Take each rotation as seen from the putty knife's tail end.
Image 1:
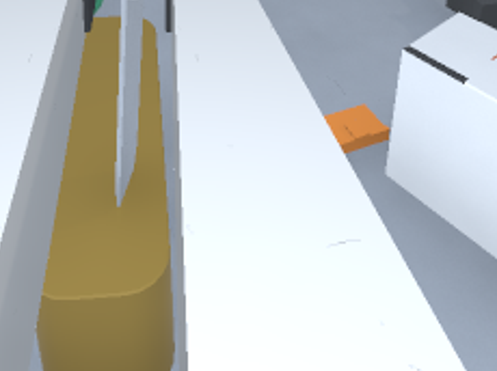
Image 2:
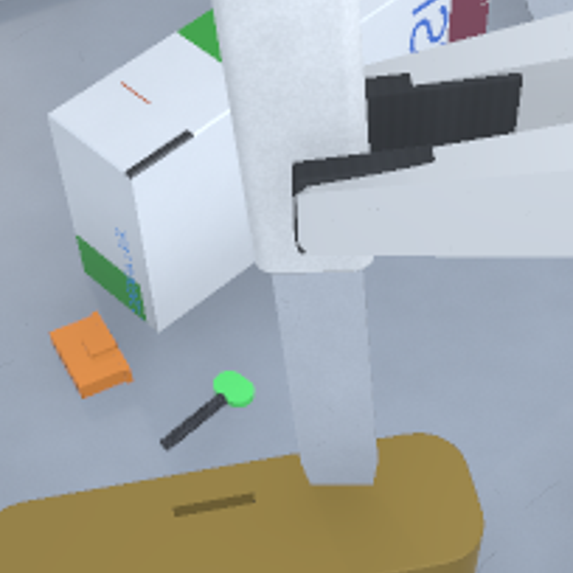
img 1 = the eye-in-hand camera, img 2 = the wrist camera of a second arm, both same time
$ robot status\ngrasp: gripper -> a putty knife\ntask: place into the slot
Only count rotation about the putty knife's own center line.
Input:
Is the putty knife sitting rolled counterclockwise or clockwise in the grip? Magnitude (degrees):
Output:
clockwise, 13°

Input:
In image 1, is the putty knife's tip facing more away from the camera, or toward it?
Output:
away

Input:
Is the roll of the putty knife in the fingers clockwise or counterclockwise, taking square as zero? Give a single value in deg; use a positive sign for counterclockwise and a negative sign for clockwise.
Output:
-13
